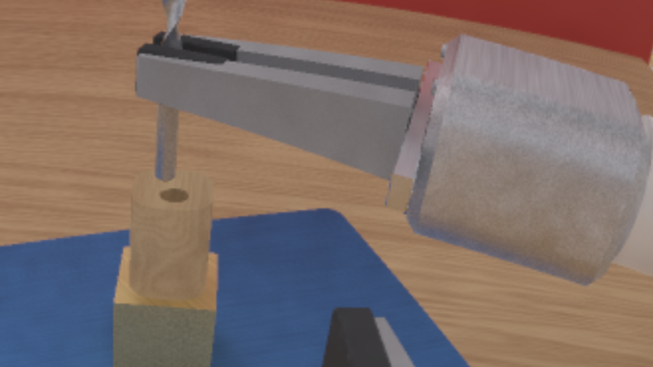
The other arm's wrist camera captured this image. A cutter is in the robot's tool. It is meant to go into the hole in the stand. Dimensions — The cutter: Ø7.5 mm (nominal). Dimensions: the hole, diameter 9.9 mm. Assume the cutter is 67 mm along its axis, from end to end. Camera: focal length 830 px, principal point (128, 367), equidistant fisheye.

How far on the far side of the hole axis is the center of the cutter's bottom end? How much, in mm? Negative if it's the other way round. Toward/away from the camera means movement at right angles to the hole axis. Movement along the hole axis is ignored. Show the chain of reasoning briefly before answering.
Leading end at (165, 177), hole at (174, 195)
Gap along the axis ≈ 7.5 mm
Pushed straight in, it lands at (164, 195)
Its miss has a component of 1.0 px toward the camera
Scale that way ≈ 1.35 px/mm
Offset = 1.0 / 1.35 = 0.7 mm
So: -0.7
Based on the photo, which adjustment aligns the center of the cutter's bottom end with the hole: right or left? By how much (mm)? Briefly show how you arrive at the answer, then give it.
Leading end at (165, 177), hole at (174, 195)
Gap along the axis ≈ 7.5 mm
Pushed straight in, it lands at (164, 195)
Its miss has a component of 10.0 px left
Scale that way ≈ 2.79 px/mm
Offset = 10.0 / 2.79 = 3.6 mm
So: right, 3.6 mm
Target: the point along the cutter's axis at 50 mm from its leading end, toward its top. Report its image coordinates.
(171, 43)
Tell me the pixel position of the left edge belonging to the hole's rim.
(160, 194)
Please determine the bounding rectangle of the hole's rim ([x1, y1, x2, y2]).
[160, 188, 187, 201]
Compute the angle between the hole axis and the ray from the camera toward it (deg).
61°
